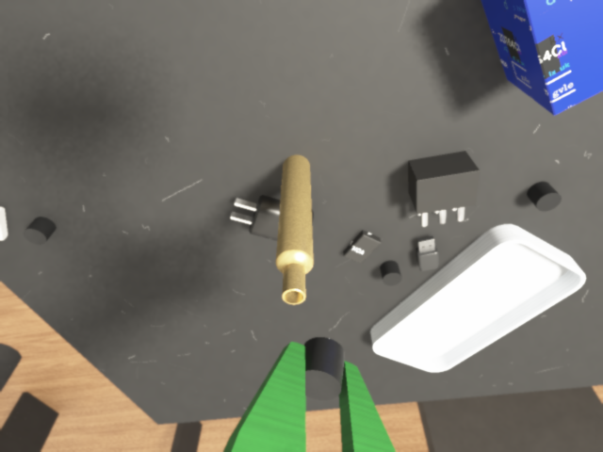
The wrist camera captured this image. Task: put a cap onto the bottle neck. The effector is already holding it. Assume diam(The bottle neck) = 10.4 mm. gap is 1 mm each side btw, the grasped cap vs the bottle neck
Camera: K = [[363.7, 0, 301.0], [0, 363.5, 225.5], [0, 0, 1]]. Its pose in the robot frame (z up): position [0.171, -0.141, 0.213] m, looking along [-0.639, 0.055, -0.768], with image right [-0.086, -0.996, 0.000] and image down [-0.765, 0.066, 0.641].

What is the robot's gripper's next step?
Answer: Swing the cap's back end 11° to the right and 9° further from the camera, pivoting on its leading end. Move the cap 11.7 mm to the left and 5.1 mm further from the camera. Then guide it straight on.

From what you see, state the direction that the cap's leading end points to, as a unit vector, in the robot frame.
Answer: [-0.16, -0.18, -0.97]

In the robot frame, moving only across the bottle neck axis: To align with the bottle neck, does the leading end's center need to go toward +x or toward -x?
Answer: -x

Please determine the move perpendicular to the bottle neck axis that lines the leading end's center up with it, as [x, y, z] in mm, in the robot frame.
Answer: [-4.3, 12.0, 0.0]

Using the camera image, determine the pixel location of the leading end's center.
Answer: (323, 351)

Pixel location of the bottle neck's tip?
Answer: (293, 297)

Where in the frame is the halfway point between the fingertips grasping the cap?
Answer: (321, 355)

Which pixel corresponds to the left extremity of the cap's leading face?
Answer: (303, 348)

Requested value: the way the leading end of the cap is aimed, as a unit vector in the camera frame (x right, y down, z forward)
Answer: [0.19, -0.51, 0.84]

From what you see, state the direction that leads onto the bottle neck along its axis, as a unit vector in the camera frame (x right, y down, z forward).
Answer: [0.00, -0.64, 0.77]

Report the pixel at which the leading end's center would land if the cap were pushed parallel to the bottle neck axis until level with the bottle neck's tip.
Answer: (320, 289)
